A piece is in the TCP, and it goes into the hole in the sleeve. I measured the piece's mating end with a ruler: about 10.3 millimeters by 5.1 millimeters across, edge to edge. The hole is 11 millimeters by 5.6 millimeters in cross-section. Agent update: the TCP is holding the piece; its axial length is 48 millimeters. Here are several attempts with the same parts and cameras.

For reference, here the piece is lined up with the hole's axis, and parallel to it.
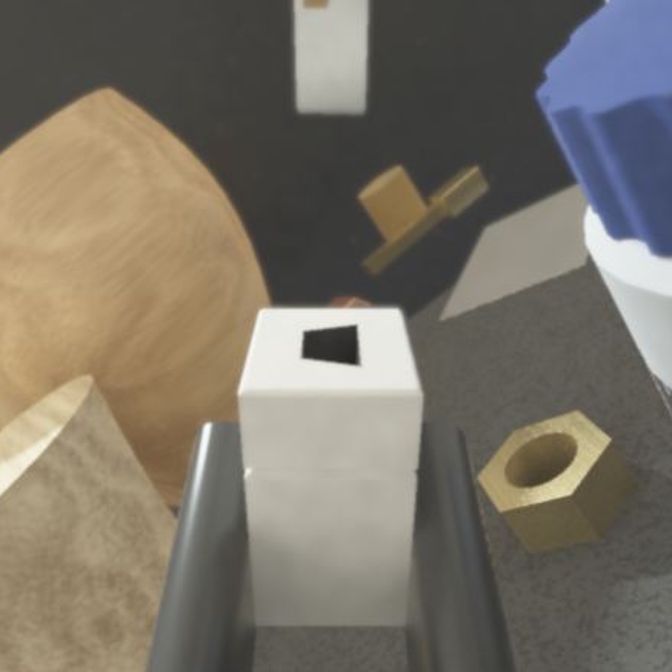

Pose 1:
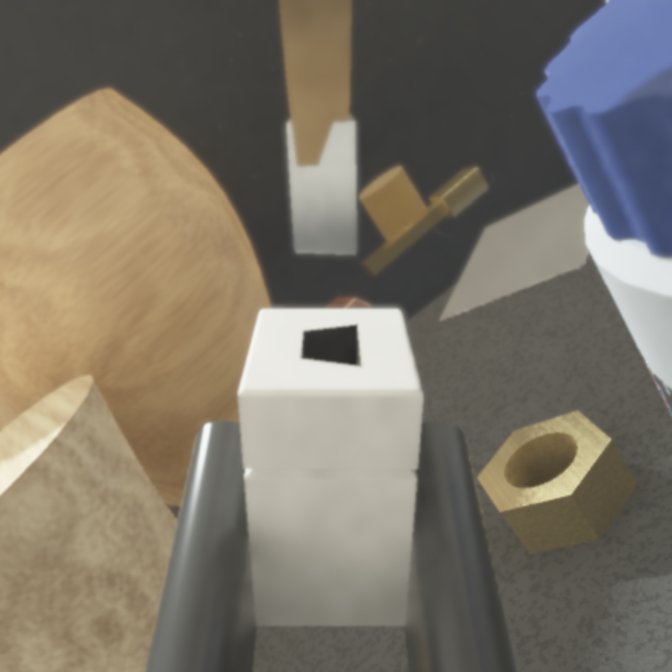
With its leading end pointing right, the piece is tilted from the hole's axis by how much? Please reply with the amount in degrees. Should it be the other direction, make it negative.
+2.1
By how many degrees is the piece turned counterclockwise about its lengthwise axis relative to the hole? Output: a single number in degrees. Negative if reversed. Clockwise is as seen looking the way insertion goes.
0.0
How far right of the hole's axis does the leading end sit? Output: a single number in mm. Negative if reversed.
-0.4
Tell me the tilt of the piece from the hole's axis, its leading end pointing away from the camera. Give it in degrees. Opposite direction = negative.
-2.0
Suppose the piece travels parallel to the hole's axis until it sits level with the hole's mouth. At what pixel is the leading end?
[326, 349]
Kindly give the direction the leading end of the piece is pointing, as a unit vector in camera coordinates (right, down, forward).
[0.04, 0.87, 0.49]

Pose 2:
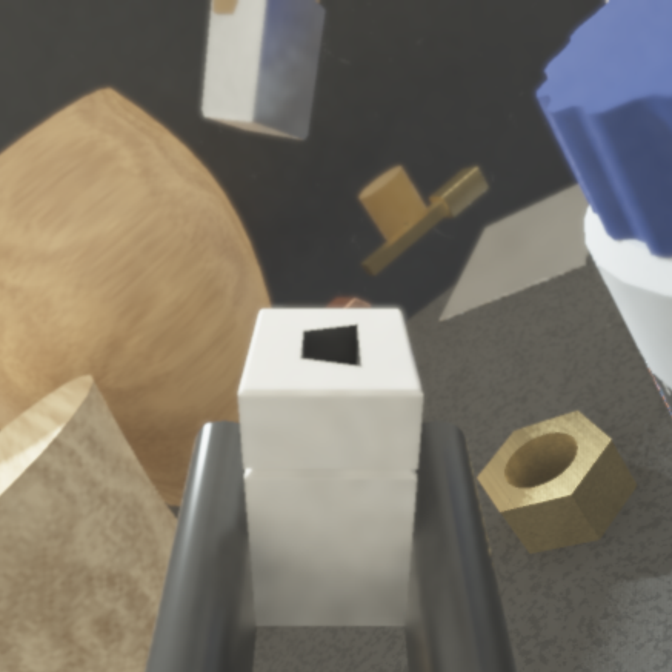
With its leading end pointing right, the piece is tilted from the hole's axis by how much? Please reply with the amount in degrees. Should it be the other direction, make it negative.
-9.9
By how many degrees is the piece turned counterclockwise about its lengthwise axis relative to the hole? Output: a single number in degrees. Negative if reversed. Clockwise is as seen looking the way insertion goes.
-21.6
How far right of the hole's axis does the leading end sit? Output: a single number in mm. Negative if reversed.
-6.2
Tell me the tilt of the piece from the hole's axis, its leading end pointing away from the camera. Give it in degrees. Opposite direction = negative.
-10.0
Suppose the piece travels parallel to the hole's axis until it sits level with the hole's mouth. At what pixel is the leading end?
[264, 352]
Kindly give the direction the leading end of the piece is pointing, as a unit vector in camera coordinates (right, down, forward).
[-0.16, 0.92, 0.35]

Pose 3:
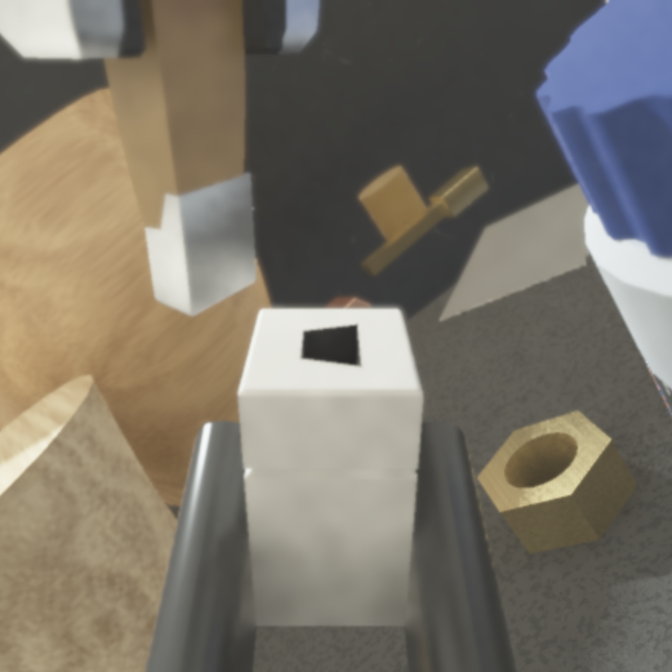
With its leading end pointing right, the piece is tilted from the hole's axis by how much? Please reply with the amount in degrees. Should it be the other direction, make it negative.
0.0
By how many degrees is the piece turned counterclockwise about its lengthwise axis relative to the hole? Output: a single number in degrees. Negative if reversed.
-26.5
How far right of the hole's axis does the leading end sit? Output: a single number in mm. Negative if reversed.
-11.7
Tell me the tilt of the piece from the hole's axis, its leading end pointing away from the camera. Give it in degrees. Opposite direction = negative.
+1.6
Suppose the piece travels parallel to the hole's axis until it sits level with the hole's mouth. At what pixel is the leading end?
[207, 348]
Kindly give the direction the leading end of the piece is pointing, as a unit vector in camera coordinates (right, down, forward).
[0.00, 0.84, 0.55]

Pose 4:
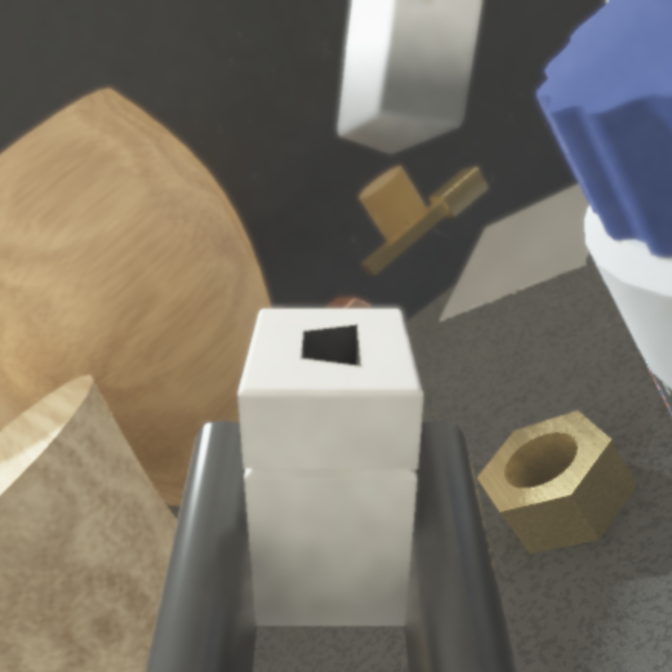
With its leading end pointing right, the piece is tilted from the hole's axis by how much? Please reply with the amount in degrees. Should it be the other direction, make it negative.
-6.6
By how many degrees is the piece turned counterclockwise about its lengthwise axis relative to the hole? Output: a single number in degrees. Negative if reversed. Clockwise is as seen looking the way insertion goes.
+19.6
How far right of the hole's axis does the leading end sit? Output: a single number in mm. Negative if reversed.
+4.4
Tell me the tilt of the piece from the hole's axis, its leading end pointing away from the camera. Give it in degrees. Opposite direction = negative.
-20.3
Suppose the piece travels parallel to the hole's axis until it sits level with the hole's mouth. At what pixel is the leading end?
[379, 392]
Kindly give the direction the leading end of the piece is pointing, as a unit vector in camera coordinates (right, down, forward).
[-0.13, 0.97, 0.20]
